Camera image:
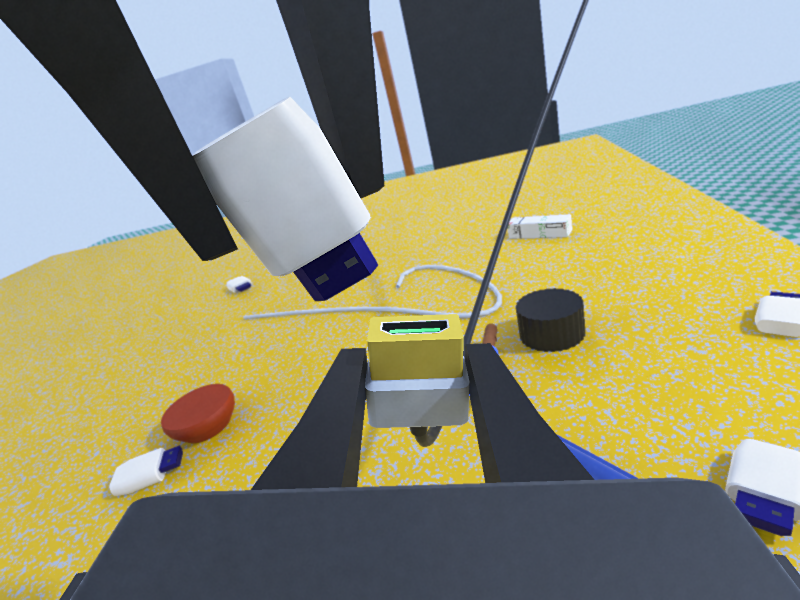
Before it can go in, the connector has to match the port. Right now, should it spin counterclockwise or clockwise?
clockwise
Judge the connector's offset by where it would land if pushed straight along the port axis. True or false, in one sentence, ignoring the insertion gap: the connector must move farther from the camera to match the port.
True, it must move farther from the camera.
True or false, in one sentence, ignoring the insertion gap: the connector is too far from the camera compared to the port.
False, it is not too far from the camera.
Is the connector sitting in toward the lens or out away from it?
in
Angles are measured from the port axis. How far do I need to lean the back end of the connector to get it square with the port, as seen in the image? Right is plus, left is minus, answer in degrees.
24°
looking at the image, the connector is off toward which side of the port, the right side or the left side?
the left side
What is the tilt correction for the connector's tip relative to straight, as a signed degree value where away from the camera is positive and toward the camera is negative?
-6°
